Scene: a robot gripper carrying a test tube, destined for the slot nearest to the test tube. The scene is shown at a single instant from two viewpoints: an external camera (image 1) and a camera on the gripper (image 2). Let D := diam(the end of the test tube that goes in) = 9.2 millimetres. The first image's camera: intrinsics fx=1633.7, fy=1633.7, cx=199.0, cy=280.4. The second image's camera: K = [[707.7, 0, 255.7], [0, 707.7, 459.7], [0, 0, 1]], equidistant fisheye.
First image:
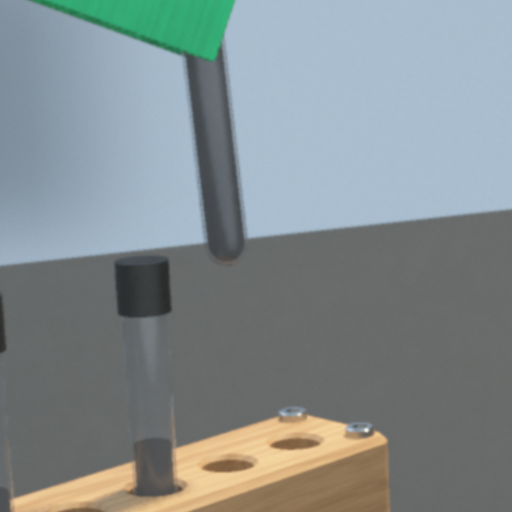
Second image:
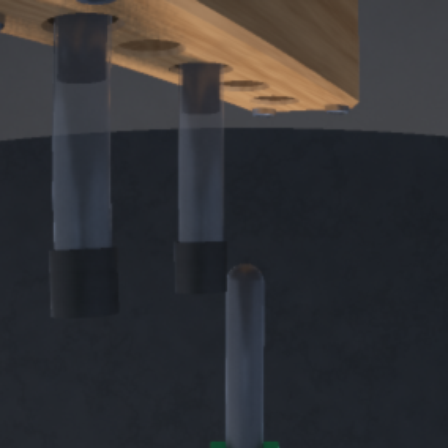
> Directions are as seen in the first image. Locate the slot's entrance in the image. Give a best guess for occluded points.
[227, 463]

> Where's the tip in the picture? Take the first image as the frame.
[228, 265]

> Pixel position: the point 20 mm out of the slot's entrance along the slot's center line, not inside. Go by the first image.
[222, 373]

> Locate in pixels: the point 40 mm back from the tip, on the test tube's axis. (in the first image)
[206, 76]

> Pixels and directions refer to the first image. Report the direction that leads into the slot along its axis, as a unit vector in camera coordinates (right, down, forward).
[0.05, 0.98, 0.19]

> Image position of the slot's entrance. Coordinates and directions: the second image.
[241, 86]

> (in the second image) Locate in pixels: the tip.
[245, 264]

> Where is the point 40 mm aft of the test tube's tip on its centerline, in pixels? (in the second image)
[244, 426]

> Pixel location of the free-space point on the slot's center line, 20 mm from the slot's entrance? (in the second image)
[241, 168]

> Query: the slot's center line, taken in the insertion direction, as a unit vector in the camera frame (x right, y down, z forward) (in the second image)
[0.00, -0.95, -0.32]

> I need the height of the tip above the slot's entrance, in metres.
0.0430 m

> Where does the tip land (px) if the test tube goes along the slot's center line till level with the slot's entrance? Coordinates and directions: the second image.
[245, 88]

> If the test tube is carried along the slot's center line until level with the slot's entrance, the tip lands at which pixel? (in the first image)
[239, 460]

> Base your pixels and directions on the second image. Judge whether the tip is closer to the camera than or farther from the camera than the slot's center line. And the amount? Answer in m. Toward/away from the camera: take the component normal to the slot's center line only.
farther, 0.0029 m

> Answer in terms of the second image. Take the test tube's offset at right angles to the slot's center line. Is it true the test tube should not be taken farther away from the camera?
Yes

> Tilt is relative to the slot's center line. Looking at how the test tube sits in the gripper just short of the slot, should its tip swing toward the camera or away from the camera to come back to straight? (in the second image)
Its tip should swing 4° toward the camera.

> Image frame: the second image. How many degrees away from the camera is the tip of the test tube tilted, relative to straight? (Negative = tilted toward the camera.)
4°
